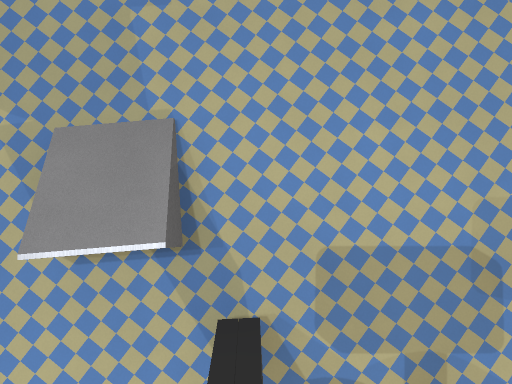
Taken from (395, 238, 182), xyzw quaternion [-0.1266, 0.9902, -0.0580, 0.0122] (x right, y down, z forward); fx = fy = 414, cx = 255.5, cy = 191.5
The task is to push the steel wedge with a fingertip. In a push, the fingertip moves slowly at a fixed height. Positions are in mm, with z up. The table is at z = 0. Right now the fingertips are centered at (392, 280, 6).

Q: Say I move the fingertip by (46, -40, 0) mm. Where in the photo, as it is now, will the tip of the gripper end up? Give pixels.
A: (161, 219)

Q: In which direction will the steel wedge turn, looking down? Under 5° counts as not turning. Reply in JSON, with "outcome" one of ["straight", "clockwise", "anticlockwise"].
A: {"outcome": "anticlockwise"}

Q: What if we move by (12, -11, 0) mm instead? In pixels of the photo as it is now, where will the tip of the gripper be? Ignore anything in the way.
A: (220, 309)

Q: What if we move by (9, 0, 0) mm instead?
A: (218, 336)

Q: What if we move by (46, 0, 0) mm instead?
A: (133, 312)
